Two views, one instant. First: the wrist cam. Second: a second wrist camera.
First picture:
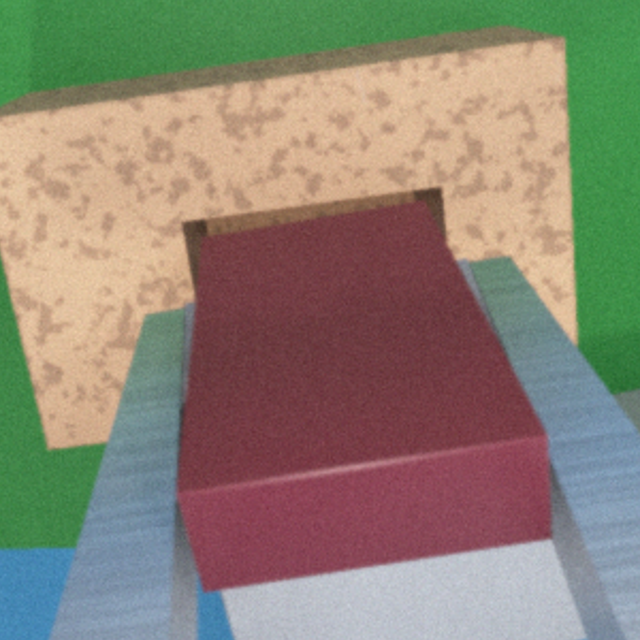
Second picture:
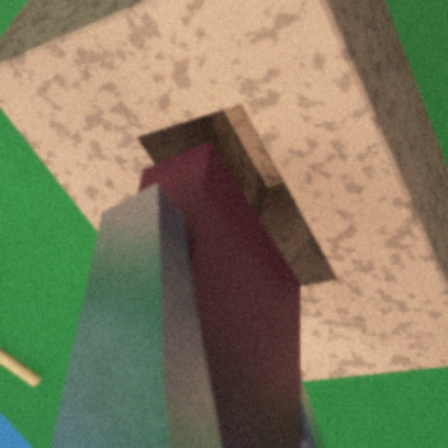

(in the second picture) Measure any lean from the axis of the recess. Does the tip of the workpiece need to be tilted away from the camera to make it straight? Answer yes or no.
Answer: no
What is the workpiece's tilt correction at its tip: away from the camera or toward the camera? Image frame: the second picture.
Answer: The tip needs 5.1° toward the camera.
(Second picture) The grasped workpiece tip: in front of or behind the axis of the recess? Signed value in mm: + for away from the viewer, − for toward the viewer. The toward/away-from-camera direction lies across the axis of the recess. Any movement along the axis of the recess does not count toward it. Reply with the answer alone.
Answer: +1.5
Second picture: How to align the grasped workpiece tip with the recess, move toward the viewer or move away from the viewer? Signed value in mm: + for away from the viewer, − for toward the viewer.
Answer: -1.5
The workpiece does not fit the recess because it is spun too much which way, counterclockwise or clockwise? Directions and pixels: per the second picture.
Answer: counterclockwise
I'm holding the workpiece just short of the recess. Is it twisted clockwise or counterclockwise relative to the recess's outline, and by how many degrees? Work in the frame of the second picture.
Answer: Counterclockwise, 1.7 degrees.
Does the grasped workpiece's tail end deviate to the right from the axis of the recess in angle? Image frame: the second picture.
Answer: Yes
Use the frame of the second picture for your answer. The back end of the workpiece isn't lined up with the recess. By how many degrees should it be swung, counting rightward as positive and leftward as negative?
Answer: -5.8°
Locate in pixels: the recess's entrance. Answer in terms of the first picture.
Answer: [318, 262]
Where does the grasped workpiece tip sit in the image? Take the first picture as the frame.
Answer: [318, 254]
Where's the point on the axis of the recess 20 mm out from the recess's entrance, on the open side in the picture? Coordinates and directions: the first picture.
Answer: [326, 305]
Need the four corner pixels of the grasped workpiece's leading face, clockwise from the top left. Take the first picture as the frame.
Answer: [202, 236], [424, 199], [431, 272], [217, 307]
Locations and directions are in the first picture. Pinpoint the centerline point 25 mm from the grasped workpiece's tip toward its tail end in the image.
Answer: [333, 331]
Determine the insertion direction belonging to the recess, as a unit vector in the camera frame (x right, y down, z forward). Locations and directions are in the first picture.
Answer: [-0.01, -0.29, 0.96]
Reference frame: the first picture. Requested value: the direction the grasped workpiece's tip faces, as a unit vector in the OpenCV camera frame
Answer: [-0.04, -0.41, 0.91]
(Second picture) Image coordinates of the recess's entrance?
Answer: [242, 212]
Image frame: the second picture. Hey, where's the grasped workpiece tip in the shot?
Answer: [225, 228]
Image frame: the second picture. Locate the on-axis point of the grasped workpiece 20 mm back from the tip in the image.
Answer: [217, 307]
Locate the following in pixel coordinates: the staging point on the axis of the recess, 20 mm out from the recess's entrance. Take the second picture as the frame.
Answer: [222, 292]
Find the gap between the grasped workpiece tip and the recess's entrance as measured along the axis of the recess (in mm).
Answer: 3.7
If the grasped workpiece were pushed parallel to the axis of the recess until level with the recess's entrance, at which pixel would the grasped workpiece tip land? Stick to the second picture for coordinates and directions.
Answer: [229, 214]
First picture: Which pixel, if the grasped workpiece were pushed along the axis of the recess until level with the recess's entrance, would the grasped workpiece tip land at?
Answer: [317, 248]
